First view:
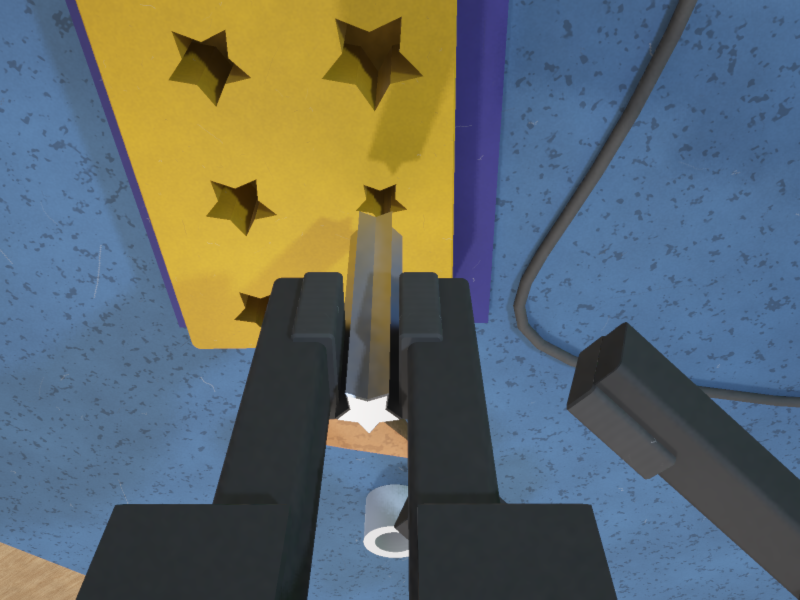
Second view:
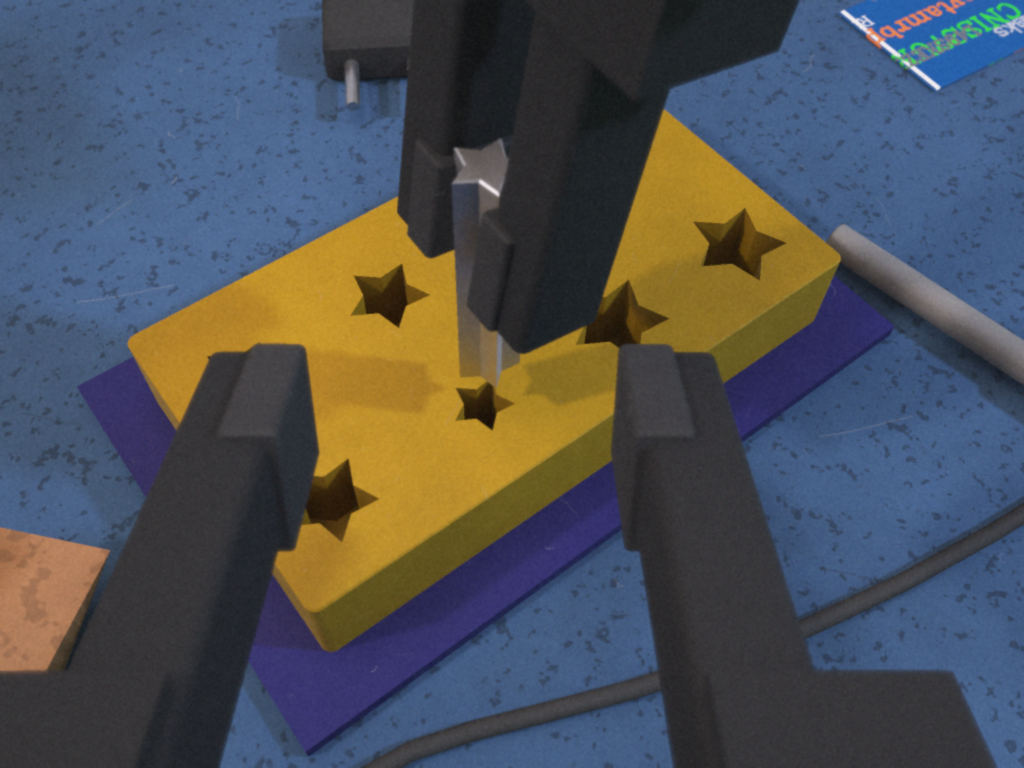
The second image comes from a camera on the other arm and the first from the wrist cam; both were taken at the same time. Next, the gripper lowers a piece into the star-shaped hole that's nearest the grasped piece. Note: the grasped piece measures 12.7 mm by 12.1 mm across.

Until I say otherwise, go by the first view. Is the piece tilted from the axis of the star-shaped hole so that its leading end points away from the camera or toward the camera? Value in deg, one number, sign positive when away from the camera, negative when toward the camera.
0
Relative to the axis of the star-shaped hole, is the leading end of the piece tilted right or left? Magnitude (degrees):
Left, 1°
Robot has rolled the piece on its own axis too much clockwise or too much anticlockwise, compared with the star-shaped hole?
clockwise
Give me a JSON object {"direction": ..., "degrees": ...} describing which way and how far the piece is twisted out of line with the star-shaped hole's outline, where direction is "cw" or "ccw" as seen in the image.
{"direction": "cw", "degrees": 2}
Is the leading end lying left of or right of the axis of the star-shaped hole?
Left
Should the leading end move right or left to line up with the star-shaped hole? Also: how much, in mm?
Right, 0.8 mm
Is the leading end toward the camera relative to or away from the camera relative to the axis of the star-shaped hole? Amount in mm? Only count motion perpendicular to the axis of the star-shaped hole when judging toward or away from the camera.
Toward, 1.8 mm
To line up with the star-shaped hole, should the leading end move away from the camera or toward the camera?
Away
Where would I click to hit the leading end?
(376, 228)
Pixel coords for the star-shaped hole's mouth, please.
(381, 203)
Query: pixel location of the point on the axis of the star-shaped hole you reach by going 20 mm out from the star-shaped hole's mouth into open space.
(378, 251)
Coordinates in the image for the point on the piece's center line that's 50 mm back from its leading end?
(369, 386)
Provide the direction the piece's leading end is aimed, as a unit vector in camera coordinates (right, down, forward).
[0.00, -0.68, 0.73]
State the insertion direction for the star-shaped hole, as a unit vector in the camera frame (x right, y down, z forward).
[0.01, -0.68, 0.73]
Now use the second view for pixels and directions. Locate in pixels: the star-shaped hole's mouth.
(481, 403)
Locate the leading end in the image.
(487, 363)
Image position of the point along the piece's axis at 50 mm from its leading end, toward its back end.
(487, 193)
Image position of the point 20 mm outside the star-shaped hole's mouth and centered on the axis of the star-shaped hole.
(480, 350)
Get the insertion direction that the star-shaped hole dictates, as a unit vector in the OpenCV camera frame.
[-0.02, 0.55, 0.84]
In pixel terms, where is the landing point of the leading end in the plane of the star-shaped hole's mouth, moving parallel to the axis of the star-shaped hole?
(487, 397)
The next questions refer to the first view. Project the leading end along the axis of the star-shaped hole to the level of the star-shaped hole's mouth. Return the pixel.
(378, 197)
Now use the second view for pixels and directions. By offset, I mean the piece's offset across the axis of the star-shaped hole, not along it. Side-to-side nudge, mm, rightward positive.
-1.2 mm
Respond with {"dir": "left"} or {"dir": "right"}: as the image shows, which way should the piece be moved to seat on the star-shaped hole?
{"dir": "left"}
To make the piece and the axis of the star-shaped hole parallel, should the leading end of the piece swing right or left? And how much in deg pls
0°
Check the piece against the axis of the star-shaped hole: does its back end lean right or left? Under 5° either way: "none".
none
